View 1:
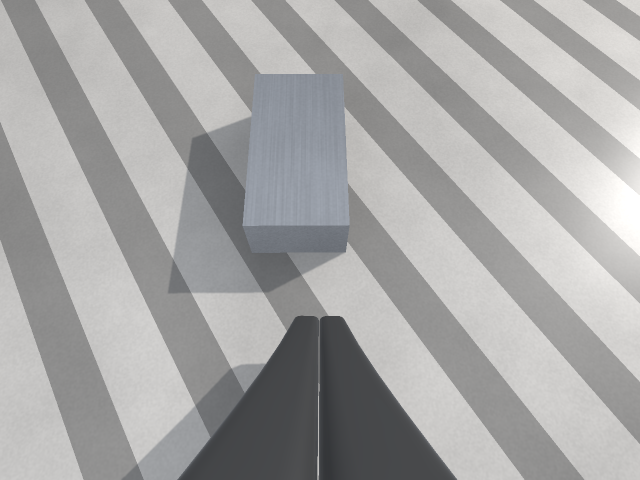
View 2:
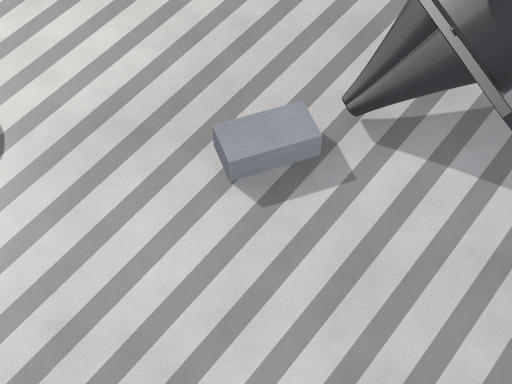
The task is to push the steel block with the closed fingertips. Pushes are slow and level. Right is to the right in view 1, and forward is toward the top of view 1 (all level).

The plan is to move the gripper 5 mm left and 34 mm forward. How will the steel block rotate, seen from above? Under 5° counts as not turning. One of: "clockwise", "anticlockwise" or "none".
none

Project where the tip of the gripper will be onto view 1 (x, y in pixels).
(302, 204)

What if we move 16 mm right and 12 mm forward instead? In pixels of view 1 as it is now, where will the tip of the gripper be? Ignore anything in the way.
(381, 280)

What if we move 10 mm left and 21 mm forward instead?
(282, 248)
